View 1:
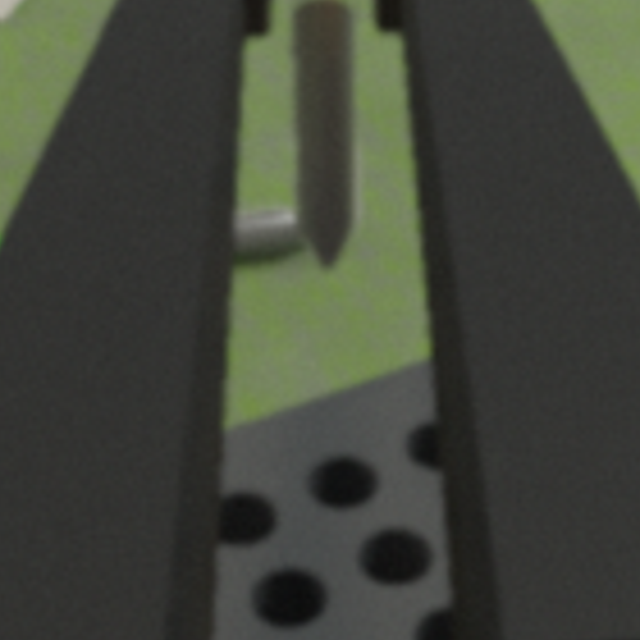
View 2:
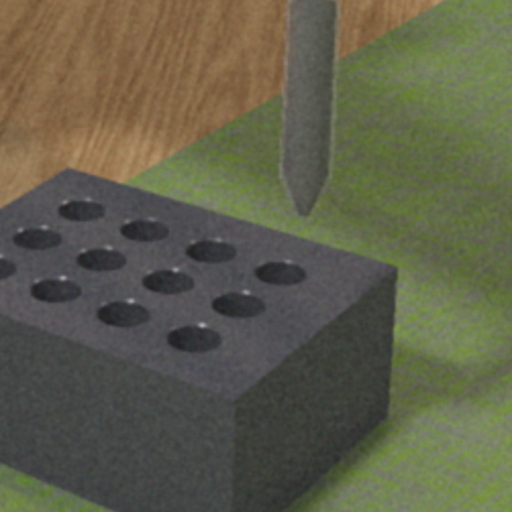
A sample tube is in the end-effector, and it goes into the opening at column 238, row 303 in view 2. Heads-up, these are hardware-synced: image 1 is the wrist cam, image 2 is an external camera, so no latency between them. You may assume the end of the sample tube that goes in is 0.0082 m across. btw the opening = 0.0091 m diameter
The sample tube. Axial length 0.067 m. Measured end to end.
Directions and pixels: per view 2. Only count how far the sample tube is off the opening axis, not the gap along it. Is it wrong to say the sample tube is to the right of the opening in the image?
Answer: No

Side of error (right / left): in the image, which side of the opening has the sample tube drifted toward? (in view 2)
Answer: Right

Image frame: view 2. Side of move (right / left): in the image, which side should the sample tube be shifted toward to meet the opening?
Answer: Left

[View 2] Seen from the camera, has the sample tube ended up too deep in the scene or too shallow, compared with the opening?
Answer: Too shallow

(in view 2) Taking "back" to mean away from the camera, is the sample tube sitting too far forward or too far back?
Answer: too far forward

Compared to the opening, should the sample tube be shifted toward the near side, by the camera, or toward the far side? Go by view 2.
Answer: Toward the far side, 12 mm.
